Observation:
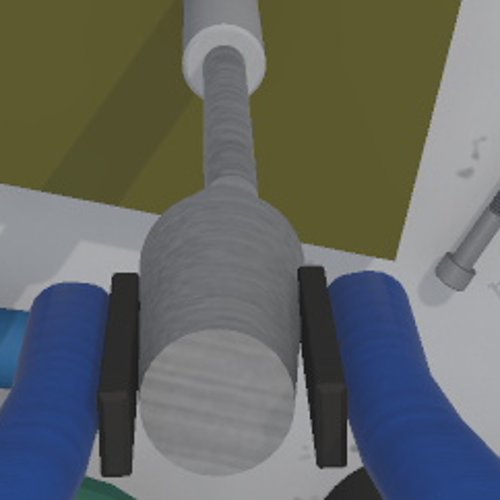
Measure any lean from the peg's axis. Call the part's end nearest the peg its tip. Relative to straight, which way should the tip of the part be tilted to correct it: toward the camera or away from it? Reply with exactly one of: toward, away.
toward
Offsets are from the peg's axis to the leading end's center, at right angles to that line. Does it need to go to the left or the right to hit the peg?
right
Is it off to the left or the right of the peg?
left
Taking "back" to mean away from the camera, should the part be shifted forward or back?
back
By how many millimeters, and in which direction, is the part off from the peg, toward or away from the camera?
2 mm toward the camera
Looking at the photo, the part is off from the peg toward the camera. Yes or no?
Yes
